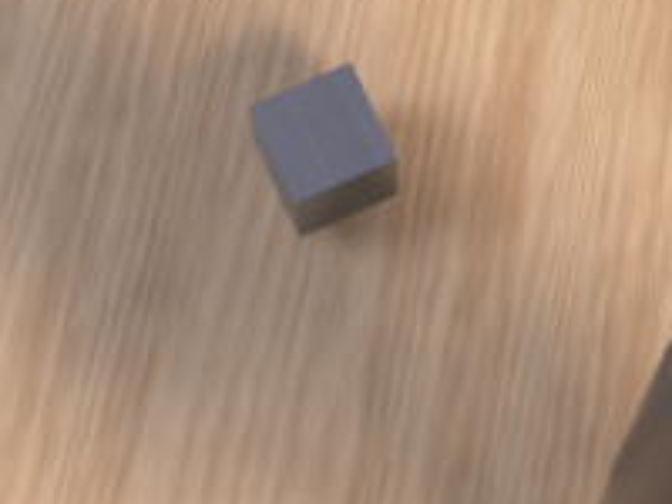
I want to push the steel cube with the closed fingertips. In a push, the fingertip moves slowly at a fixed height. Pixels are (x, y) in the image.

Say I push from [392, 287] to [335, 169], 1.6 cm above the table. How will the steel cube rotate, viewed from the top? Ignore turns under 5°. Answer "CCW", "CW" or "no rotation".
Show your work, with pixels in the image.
In the image, it goes mostly up.
The center of mass is at [324, 151]. Projected to the push's height, it's at [323, 144].
The push's line passes through the center of mass.
Pushing up, through the center of mass, slides it with almost no turn.
Answer: no rotation
